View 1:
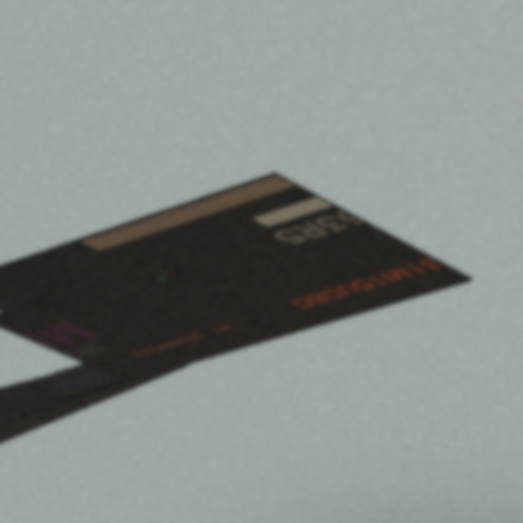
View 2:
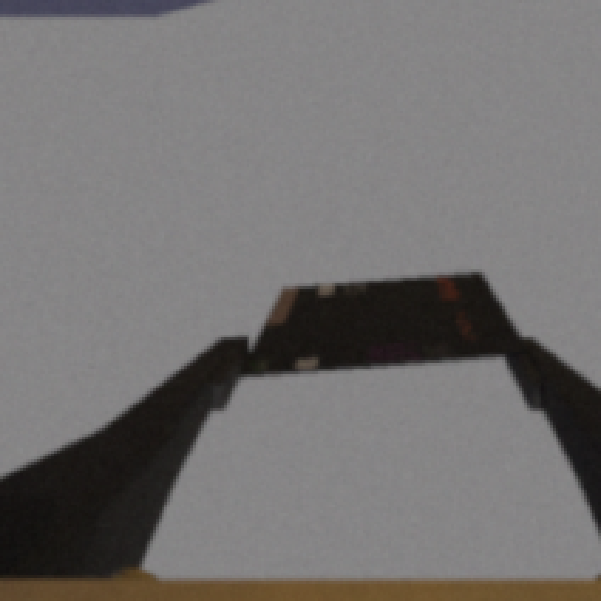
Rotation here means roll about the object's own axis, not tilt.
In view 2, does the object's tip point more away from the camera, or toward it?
Away
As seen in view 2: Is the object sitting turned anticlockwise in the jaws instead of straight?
Yes
